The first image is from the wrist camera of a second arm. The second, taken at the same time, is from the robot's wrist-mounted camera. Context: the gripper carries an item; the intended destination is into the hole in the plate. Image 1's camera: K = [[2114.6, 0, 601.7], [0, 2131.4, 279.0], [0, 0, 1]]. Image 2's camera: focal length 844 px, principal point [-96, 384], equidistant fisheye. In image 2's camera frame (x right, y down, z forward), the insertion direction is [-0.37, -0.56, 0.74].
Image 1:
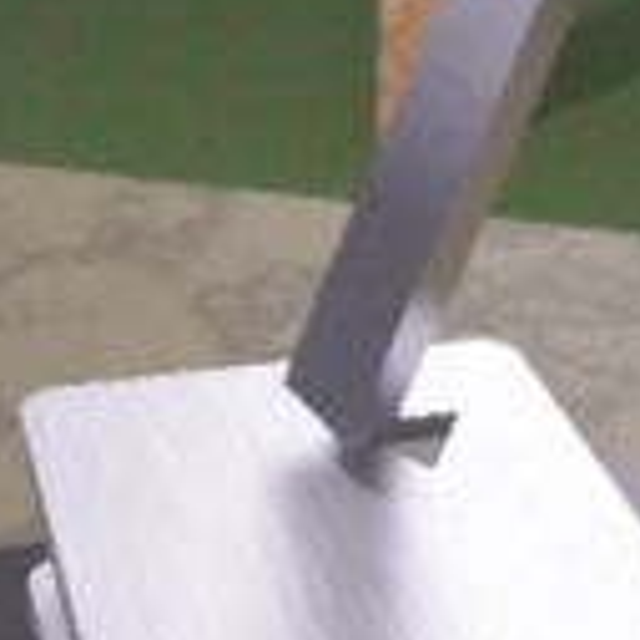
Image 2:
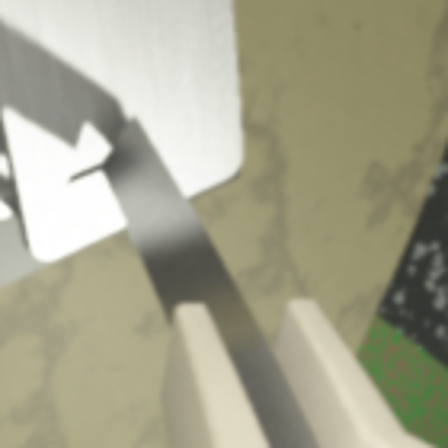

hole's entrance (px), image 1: [411, 434]
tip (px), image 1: [342, 418]
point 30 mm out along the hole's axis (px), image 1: [420, 150]
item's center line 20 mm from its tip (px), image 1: [419, 237]
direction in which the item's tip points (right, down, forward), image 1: [-0.40, 0.87, 0.28]
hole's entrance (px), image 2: [93, 155]
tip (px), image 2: [132, 148]
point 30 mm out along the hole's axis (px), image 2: [194, 223]
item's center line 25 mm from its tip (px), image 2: [169, 215]
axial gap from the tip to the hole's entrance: 2.6 mm
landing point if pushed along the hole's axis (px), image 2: [124, 143]
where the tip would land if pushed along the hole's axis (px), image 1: [342, 441]

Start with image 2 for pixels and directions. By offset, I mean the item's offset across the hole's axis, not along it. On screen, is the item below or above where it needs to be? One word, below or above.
above

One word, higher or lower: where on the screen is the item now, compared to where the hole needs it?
higher

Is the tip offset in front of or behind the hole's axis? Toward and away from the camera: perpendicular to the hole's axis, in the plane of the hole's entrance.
behind

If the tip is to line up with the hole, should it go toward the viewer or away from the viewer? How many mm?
toward, 4.9 mm

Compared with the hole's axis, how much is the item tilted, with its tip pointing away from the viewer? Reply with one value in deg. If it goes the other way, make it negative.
15.1

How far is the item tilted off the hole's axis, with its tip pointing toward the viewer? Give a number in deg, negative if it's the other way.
-15.1

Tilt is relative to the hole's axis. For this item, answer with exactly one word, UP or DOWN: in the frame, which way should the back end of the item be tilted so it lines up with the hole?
UP

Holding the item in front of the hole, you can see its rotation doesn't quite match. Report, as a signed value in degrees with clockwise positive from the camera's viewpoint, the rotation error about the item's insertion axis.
+11.3 degrees
